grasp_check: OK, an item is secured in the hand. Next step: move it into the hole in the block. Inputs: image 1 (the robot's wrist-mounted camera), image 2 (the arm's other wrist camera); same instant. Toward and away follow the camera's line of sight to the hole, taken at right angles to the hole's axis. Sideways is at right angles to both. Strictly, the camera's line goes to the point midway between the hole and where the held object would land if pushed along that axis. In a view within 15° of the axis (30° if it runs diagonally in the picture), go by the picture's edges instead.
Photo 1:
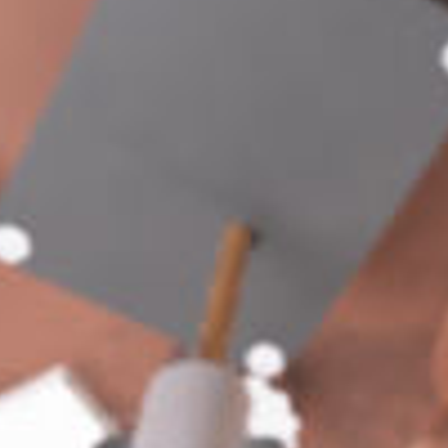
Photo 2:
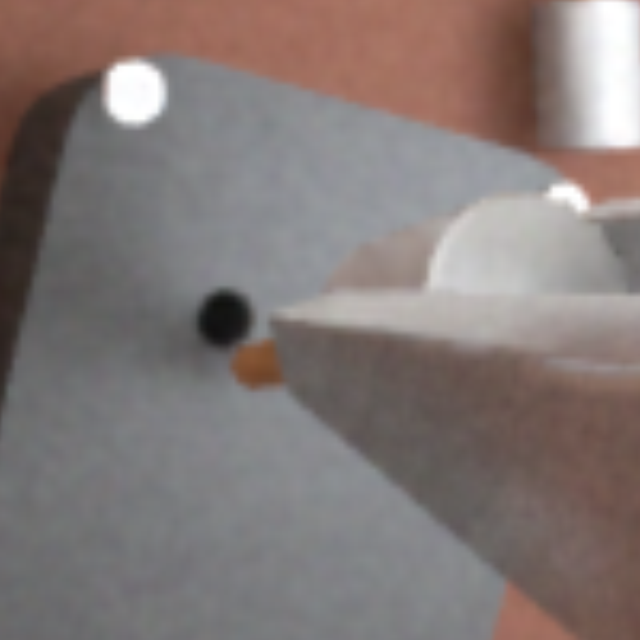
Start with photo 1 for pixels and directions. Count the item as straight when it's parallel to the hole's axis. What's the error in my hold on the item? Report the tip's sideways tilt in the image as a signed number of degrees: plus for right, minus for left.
2°
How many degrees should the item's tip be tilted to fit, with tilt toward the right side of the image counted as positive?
-2°
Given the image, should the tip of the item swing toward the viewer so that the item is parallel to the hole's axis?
No
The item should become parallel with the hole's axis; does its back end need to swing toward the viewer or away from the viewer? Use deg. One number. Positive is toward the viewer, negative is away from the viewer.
11
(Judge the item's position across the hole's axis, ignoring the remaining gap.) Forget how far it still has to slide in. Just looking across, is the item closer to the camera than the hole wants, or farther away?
closer
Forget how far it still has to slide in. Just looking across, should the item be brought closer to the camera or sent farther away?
farther away
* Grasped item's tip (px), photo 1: (238, 234)
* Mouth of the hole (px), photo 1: (242, 240)
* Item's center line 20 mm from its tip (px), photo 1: (220, 313)
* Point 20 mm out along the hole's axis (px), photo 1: (233, 300)
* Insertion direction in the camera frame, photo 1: [0.00, -0.47, 0.88]
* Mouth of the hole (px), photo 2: (225, 320)
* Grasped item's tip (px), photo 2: (253, 366)
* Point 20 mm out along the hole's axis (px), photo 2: (287, 341)
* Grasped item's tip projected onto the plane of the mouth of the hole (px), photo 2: (236, 359)
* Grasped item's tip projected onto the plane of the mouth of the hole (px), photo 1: (241, 218)
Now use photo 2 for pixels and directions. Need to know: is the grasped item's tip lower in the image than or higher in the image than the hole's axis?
Lower
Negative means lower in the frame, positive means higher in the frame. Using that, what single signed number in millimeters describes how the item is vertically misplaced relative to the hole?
-3.6 mm
